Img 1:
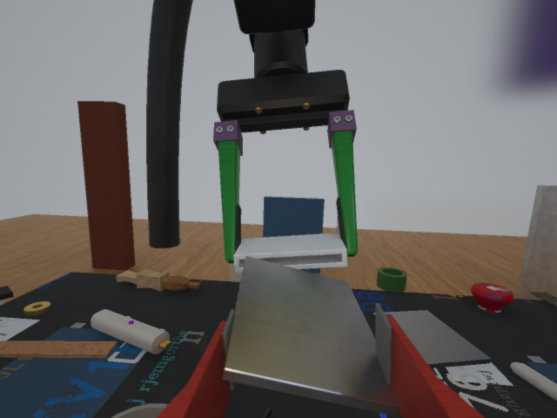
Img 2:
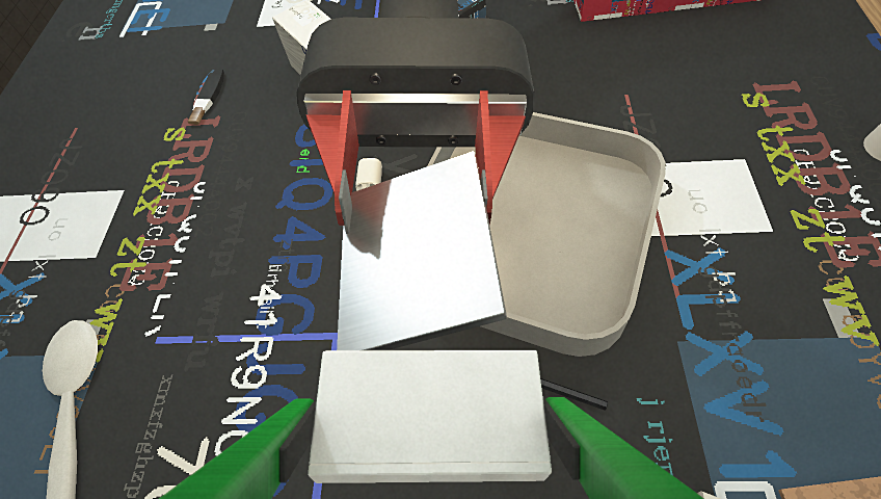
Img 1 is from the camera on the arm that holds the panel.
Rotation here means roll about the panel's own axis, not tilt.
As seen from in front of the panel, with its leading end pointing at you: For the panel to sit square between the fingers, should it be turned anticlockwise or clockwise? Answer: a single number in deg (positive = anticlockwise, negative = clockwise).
-21

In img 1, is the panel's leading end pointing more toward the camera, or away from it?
Away
